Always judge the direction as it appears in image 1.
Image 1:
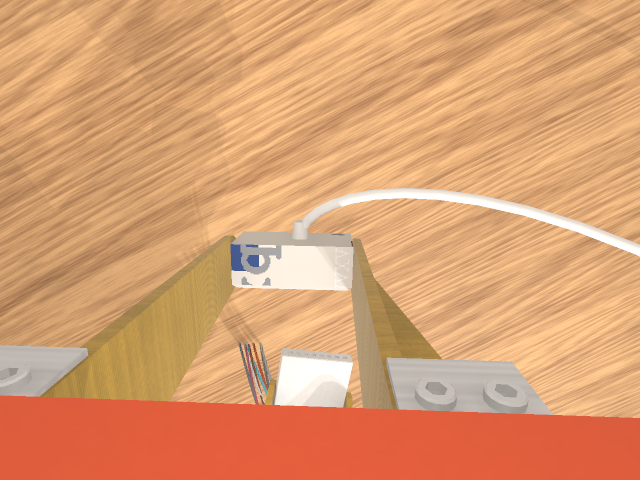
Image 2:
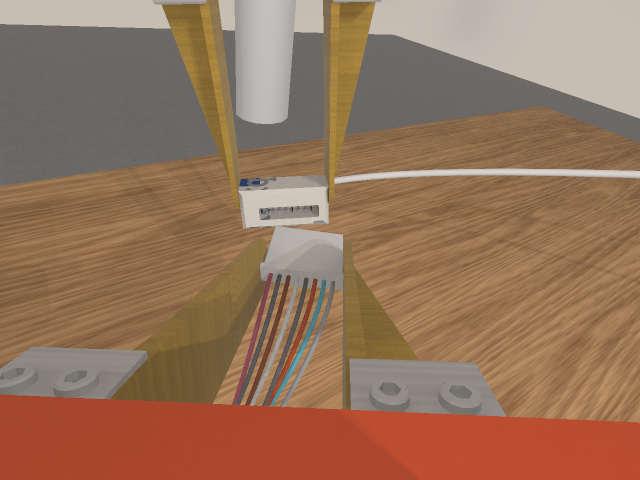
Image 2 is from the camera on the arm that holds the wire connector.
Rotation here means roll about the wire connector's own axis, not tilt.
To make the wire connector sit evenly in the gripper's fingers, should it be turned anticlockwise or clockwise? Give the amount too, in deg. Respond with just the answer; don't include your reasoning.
Clockwise, 7°

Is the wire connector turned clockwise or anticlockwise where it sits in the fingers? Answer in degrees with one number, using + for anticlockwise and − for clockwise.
+7
